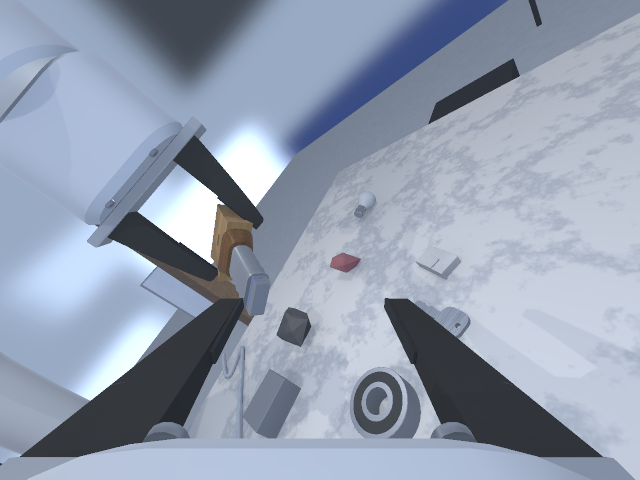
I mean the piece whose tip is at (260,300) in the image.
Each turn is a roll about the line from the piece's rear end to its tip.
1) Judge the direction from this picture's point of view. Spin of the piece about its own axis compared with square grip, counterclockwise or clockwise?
Counterclockwise

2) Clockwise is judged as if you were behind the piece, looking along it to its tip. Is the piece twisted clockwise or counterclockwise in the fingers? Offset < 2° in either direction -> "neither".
Clockwise
